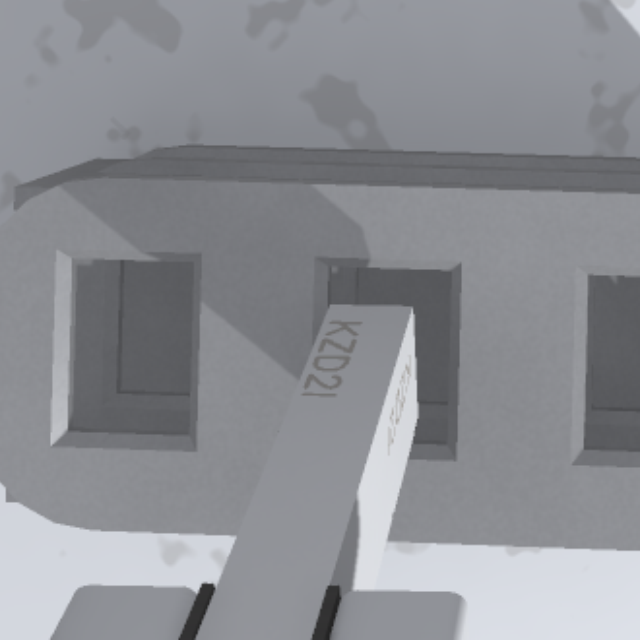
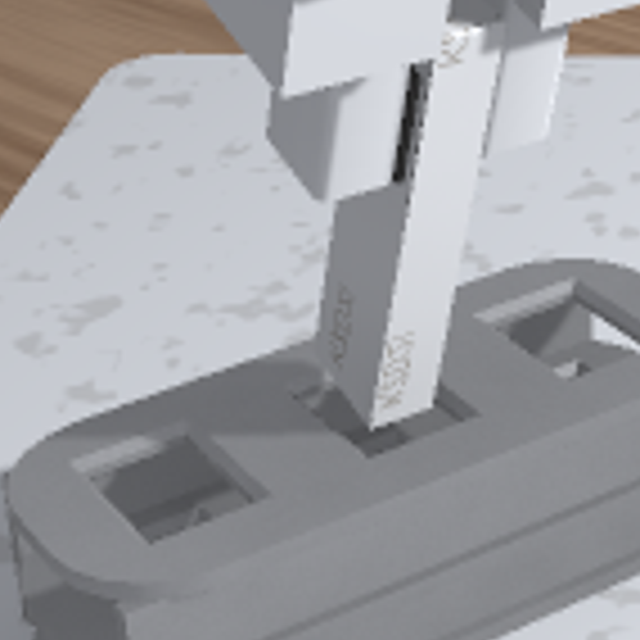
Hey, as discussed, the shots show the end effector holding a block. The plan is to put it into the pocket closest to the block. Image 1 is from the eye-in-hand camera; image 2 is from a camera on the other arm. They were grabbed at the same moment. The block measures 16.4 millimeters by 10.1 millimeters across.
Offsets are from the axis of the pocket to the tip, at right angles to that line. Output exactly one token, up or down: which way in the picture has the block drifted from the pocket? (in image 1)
up
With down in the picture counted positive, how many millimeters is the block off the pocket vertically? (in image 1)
-1 mm
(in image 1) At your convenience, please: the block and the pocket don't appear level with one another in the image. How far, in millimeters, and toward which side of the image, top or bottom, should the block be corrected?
Toward the bottom, 1 mm
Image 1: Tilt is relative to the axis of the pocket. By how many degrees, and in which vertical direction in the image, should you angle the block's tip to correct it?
19° down
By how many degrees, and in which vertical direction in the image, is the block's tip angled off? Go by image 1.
19° up
